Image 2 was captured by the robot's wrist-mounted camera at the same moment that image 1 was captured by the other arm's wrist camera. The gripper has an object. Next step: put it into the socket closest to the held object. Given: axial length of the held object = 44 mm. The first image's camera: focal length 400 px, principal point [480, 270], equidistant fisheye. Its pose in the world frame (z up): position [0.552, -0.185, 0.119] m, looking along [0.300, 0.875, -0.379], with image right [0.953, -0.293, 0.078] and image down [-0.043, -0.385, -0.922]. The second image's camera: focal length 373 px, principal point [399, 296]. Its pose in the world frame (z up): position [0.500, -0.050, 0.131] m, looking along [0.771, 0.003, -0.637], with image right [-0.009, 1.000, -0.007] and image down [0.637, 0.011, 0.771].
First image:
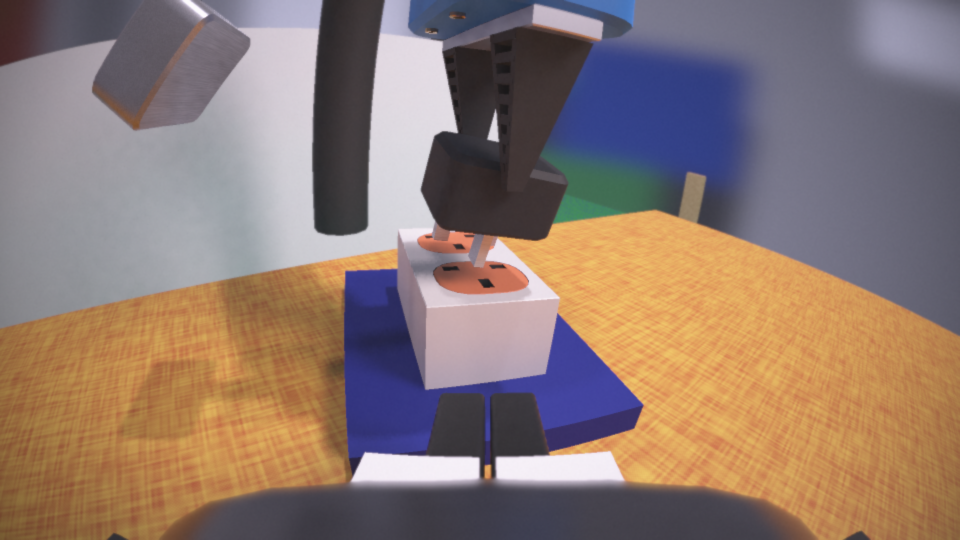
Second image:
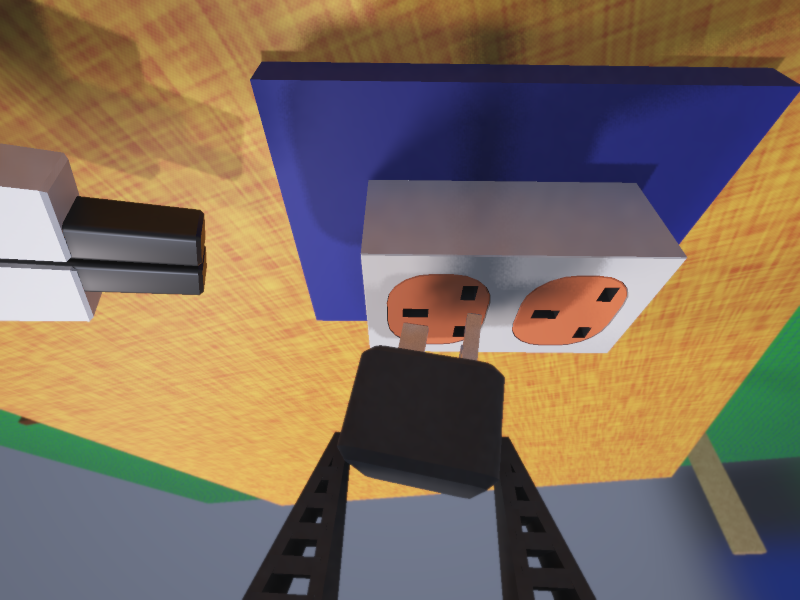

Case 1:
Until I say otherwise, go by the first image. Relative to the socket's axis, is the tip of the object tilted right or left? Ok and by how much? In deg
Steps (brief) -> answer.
Tip at [469, 252]
30 mm back along its center line: [491, 186]
If it were straight, that would be at [475, 180]
The difference has a component of 16.2 px right
At about 2.59 px/mm, that's 16.2 / 2.59 = 6.3 mm
Its tail end leans asin(6.3 / 30) = 12° that way, so its tip points left
So: Left, 12 degrees

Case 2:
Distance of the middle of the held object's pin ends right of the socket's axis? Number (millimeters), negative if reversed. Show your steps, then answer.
Tip at [469, 252], socket at [480, 275]
Gap along the axis ≈ 10.8 mm
Pushed straight in, it lands at [468, 276]
Its miss has a component of 12.7 px left
Scale that way ≈ 2.35 px/mm
Offset = 12.7 / 2.35 = 5.4 mm
So: -5.4

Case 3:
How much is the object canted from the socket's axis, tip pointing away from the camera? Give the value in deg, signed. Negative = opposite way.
8

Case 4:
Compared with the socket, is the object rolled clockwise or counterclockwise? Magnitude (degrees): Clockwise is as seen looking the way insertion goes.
Counterclockwise, 3 degrees

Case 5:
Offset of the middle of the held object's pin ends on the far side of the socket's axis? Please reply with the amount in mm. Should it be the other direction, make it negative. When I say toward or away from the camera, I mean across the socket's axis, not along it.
-2.1

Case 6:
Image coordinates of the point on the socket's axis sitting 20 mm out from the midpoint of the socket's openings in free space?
[484, 231]

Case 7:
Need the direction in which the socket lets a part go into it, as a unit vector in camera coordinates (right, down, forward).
[-0.08, 0.92, 0.38]

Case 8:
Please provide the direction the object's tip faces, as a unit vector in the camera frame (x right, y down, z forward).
[-0.28, 0.83, 0.48]

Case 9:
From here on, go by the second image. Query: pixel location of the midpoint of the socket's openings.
[437, 313]

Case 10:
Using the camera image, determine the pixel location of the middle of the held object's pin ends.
[439, 329]

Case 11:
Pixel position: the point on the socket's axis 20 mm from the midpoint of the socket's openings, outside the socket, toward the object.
[440, 364]

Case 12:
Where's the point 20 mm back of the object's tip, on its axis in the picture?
[429, 390]

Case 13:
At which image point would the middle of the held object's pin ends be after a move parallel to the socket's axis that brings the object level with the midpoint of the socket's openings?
[437, 303]

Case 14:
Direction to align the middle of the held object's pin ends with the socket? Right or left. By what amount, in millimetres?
Left, 0.4 mm

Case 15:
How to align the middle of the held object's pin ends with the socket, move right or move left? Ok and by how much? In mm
Left, 0.4 mm
